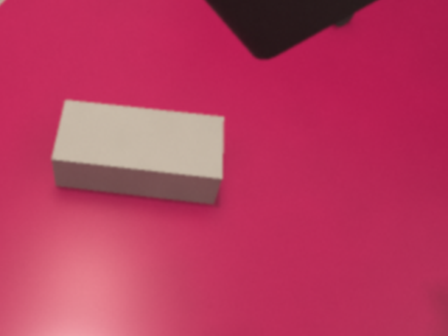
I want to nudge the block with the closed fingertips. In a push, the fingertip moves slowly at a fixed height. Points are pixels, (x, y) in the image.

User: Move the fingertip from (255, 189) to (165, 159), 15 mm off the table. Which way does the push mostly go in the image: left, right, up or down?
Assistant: left

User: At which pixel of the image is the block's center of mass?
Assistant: (138, 151)

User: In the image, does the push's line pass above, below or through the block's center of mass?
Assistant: Through it

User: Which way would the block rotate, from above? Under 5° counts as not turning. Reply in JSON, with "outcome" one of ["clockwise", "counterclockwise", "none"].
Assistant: {"outcome": "none"}
